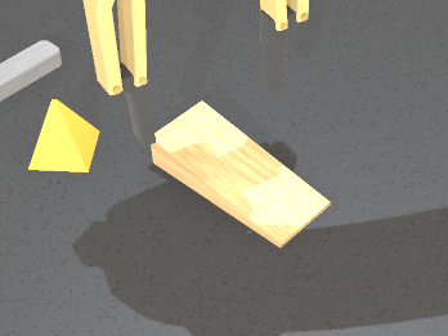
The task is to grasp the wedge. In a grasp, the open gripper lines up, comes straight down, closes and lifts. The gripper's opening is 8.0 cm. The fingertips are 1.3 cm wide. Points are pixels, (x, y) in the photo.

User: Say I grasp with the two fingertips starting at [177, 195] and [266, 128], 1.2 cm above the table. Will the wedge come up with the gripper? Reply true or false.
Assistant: true
